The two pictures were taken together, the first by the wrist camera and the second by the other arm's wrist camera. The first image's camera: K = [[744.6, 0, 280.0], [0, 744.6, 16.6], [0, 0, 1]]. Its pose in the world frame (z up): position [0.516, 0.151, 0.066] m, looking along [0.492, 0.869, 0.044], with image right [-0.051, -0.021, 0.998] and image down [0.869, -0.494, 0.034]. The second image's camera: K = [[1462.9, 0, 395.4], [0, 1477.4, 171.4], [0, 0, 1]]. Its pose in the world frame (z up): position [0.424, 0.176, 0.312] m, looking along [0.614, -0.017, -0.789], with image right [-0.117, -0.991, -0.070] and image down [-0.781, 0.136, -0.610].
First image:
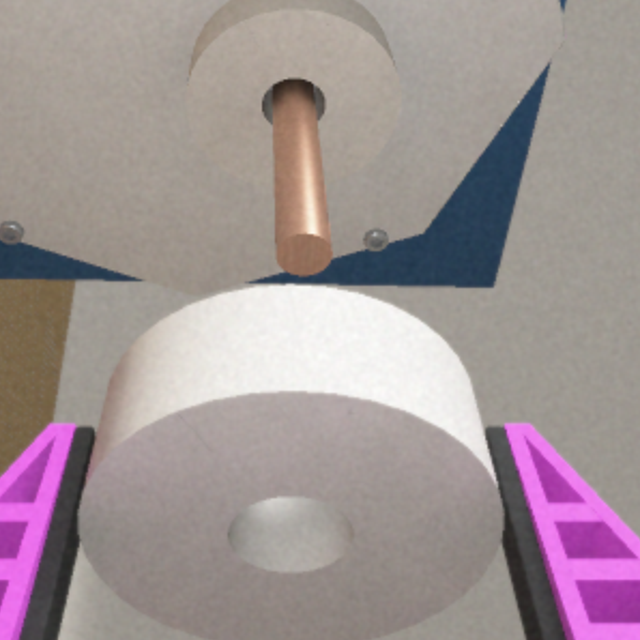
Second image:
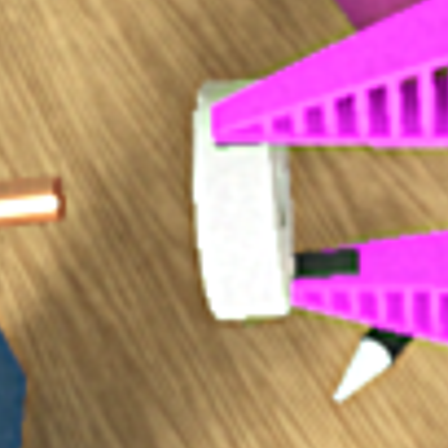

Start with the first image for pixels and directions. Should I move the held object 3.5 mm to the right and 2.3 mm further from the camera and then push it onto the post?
Yes. It's already straight, so go ahead.
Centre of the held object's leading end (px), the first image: (289, 420)
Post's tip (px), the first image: (304, 254)
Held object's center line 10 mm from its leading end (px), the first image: (290, 498)
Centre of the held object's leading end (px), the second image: (212, 200)
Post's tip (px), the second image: (59, 197)
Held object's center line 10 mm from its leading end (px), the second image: (261, 196)
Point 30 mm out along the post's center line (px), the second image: (204, 182)
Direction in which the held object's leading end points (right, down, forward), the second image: [-1.00, 0.07, 0.01]
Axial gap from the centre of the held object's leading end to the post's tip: 31.1 mm
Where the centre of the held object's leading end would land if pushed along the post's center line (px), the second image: (63, 216)
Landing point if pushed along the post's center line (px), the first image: (283, 245)
